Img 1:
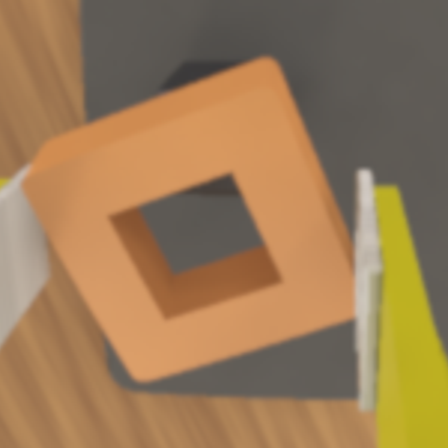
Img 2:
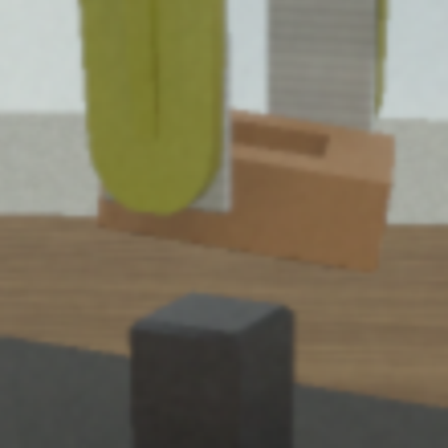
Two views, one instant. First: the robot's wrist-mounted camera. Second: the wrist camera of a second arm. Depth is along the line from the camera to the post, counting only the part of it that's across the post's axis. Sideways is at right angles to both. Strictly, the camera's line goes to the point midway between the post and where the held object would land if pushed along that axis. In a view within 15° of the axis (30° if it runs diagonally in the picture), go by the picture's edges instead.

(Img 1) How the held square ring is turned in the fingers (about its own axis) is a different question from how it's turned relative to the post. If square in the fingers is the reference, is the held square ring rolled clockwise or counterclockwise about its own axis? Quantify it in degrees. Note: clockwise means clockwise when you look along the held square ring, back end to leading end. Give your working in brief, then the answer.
Across its leading end, its midline runs from (94, 246) to (320, 167)
Square in the fingers, that would run from (82, 208) to (328, 207)
So it's rolled about 21° counterclockwise
Answer: 21° counterclockwise
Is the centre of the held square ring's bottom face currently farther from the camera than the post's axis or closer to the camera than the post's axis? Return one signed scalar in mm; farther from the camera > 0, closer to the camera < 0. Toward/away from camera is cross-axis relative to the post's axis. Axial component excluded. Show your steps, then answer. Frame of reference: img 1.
Img 1: leading end at (203, 208), post at (210, 146)
Img 2: leading end at (249, 219), post at (213, 311)
Let g be the gap along the axis, d the offset away from img 1's camera, and s the offset to the right in img 1
s ≈ 2.7 mm
In img 1 it looks 7.7 mm out along the axis: 0.32 g + 0.95 d - 0.03 s = 7.7
In img 2 it looks 11.4 mm out along the axis: 0.96 g - 0.23 d + 0.17 s = 11.4
Solving: g = 12.4 mm, d = 4.0 mm
Answer: 4.0
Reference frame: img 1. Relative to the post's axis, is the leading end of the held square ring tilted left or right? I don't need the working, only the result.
left
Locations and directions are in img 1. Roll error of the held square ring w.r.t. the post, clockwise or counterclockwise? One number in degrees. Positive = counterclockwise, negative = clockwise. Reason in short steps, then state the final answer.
Across its leading end, its midline runs from (94, 246) to (320, 167)
Matched to the post, that would run from (81, 208) to (328, 207)
So it's rolled about 21° counterclockwise
Answer: 21
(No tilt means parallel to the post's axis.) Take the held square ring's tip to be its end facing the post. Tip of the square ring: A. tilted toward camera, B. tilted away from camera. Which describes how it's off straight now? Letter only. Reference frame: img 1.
A
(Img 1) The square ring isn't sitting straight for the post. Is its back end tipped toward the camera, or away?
Away
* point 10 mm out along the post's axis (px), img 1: (199, 167)
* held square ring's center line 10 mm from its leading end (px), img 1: (196, 247)
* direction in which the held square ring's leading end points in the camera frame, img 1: [-0.04, -0.40, 0.92]
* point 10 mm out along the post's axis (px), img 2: (212, 235)
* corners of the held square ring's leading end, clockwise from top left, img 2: (142, 172), (381, 212), (377, 275), (92, 227)
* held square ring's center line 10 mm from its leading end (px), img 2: (261, 141)
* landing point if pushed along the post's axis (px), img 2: (249, 314)
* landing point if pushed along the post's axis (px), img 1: (216, 178)
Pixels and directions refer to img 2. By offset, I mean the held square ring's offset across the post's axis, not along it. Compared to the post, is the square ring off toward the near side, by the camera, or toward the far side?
Toward the near side, 1.6 mm.
